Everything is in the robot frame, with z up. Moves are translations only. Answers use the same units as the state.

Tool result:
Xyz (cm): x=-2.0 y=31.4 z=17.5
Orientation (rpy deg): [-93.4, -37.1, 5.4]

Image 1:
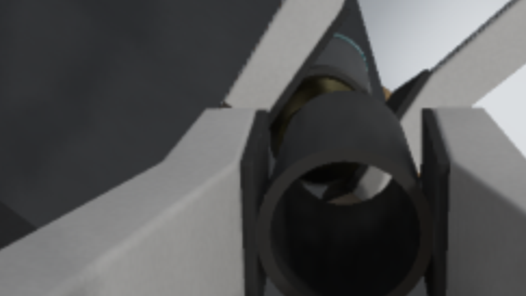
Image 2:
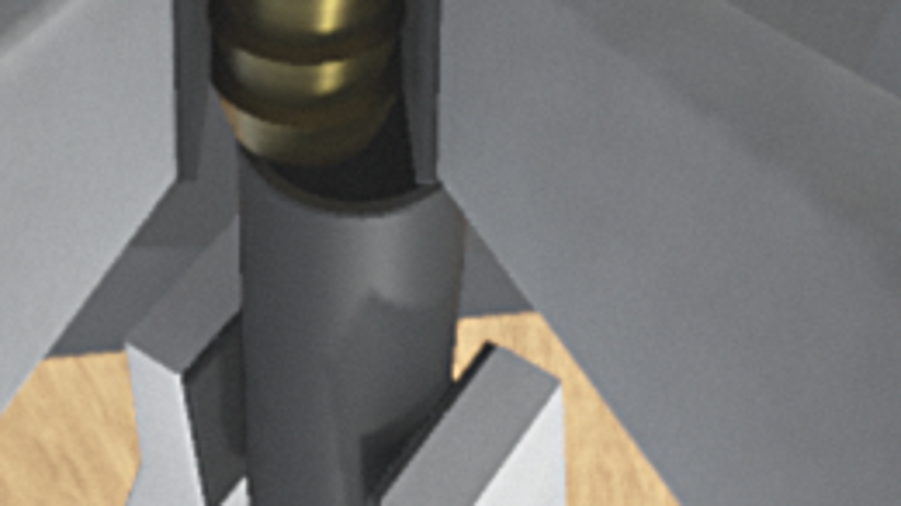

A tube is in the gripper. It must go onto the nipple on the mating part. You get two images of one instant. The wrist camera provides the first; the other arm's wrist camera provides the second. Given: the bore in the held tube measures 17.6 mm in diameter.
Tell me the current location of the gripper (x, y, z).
x=-2.0 y=31.4 z=17.5
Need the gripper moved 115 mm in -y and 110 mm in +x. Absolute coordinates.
x=9.0 y=19.9 z=17.5
